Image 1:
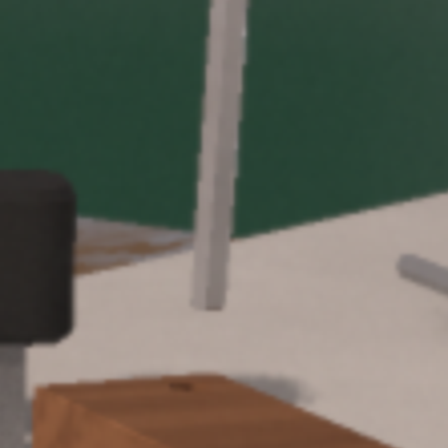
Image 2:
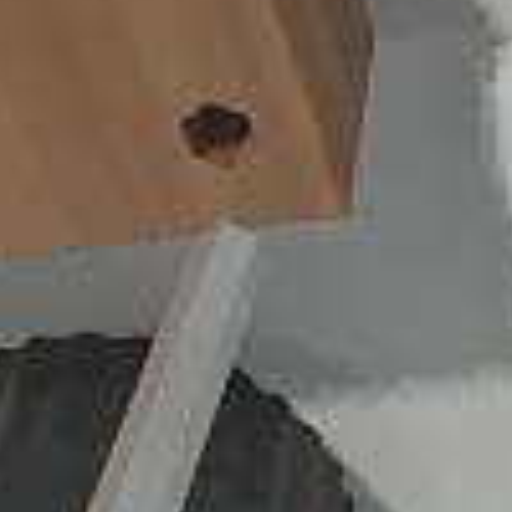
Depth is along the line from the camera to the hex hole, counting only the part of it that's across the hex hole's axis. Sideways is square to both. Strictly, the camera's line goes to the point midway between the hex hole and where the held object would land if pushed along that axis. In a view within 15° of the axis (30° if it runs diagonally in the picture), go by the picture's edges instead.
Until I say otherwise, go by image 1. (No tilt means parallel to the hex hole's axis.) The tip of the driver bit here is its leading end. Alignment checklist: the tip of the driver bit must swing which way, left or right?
right

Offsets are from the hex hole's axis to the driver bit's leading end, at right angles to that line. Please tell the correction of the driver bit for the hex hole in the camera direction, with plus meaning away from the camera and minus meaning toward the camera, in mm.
-2.5 mm

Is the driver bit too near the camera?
No

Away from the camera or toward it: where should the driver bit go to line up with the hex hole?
Toward it

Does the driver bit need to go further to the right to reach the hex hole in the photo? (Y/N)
N

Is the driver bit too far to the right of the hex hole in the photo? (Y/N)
Y

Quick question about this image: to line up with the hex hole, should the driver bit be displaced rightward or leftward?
It should be displaced leftward.

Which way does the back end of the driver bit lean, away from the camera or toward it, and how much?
Toward the camera, 5 degrees.

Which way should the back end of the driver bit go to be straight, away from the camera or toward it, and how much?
Away from the camera, 5 degrees.
